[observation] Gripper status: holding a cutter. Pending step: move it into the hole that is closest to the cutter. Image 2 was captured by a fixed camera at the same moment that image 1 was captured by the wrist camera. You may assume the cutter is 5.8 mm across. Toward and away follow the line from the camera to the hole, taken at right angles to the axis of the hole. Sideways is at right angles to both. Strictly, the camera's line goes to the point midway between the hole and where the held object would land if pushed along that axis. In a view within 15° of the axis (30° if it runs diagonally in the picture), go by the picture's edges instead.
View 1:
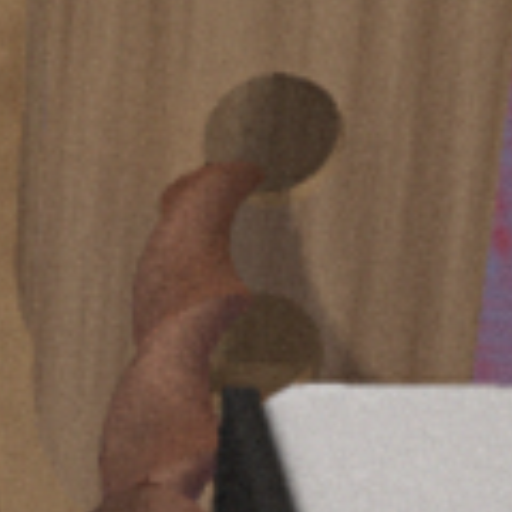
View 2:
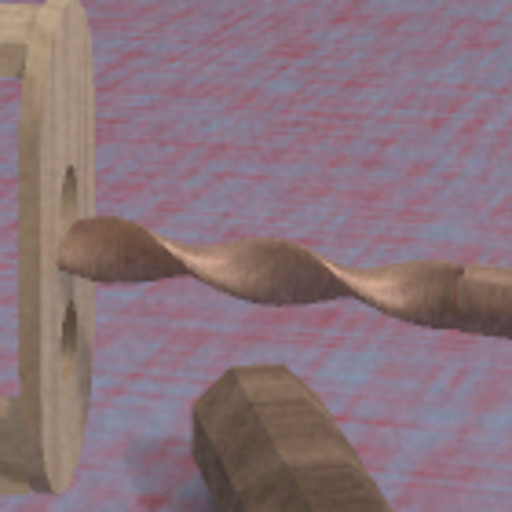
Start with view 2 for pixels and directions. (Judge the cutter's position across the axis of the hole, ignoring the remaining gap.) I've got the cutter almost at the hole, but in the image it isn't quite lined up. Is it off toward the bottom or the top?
bottom
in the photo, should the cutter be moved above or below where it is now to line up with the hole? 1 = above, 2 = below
1
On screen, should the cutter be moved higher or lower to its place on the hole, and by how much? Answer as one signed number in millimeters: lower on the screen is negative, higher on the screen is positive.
+3 mm
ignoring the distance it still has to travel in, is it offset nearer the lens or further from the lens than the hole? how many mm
nearer the lens, 2 mm
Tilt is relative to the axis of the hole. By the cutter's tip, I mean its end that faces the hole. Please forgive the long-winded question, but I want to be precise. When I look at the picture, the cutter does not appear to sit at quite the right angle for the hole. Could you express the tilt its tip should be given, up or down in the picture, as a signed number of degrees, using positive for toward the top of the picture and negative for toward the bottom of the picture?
-5°
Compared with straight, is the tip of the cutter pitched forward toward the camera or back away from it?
The tip is pitched back away from the camera.
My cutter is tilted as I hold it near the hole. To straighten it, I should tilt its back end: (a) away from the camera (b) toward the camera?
a
